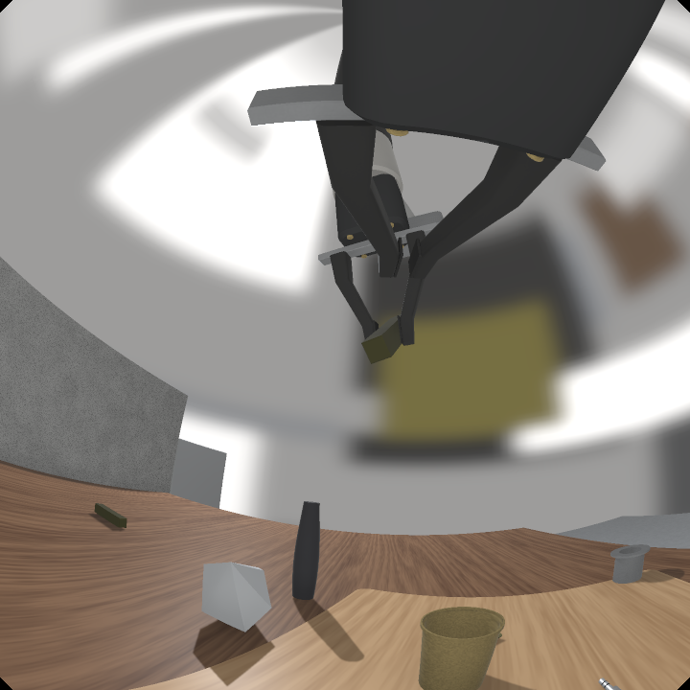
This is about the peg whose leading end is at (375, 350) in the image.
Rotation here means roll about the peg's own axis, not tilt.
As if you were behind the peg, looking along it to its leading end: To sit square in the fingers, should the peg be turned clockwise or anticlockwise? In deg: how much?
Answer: 11° anticlockwise
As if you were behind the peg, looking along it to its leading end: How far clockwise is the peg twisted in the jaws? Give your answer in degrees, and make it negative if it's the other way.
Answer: 11
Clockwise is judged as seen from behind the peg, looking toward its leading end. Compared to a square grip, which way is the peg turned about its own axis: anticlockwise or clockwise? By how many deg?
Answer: 11° clockwise
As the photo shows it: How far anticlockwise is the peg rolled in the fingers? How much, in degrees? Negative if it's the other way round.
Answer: 11
